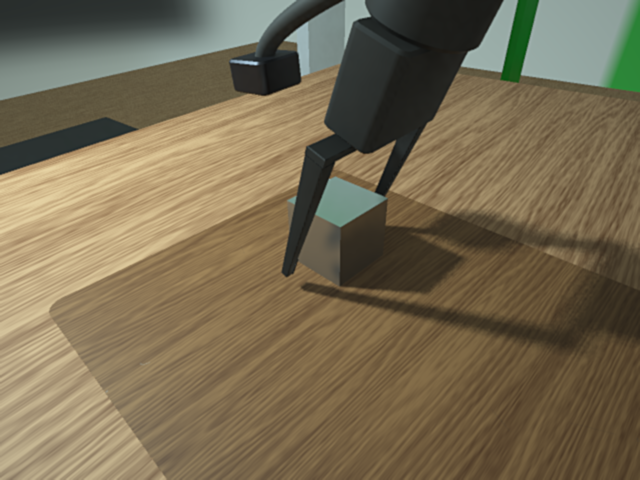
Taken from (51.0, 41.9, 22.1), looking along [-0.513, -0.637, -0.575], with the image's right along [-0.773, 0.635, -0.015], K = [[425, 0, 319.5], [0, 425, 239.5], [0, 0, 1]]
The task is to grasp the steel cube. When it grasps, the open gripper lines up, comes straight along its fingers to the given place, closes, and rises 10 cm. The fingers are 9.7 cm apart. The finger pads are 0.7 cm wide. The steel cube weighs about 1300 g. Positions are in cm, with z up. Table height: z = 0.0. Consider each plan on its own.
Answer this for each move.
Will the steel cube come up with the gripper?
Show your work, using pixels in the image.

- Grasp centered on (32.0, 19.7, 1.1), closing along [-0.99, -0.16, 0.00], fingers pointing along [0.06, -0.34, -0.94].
Open fingertips: (291, 271) and (365, 219)
Their height above the table: 1.1 cm
Way in: clear.
The fingers overlap it by 4.8 cm from their tips.
Width at the pads: 5.5 cm
Once gripped, the pads press on it head-on.
Weight: about 1300 g
Center of mass: (337, 229)
The pads can hold that.
Answer: Yes

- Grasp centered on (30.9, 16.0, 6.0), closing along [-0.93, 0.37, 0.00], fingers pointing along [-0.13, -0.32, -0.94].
Open fingertips: (256, 181) and (365, 164)
Their height above the table: 6.0 cm
Way in: clear.
Between the pads: nothing. They close 1.0 cm to the side of it.
Answer: No

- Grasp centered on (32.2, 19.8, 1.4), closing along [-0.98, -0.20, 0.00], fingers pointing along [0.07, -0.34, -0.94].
Open fingertips: (291, 271) and (362, 217)
Their height above the table: 1.4 cm
Way in: clear.
The fingers overlap it by 4.5 cm from their tips.
Width at the pads: 5.6 cm
Once gripped, the pads press on it head-on.
Weight: about 1300 g
Center of mass: (337, 229)
The pads can hold that.
Answer: Yes

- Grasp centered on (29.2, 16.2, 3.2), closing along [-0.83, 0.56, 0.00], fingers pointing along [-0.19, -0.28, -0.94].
Open fingertips: (276, 199) and (382, 193)
Their height above the table: 3.2 cm
Way in: clear.
The fingers overlap it by 2.7 cm from their tips.
They meet a corner or a slope.
That's too steep for friction to hold.
Answer: No

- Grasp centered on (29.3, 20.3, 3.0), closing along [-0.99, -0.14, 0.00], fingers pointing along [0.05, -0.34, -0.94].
Open fingertips: (321, 241) and (393, 195)
Their height above the table: 3.0 cm
Way in: a finger hits the steel cube at (332, 219).
Answer: No

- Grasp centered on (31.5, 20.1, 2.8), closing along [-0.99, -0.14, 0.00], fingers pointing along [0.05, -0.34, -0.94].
Open fingertips: (296, 252) and (374, 204)
Their height above the table: 2.8 cm
Way in: clear.
The fingers overlap it by 3.1 cm from their tips.
Width at the pads: 5.5 cm
Once gripped, the pads press on it head-on.
Weight: about 1300 g
Center of mass: (337, 229)
The pads can hold that.
Answer: Yes
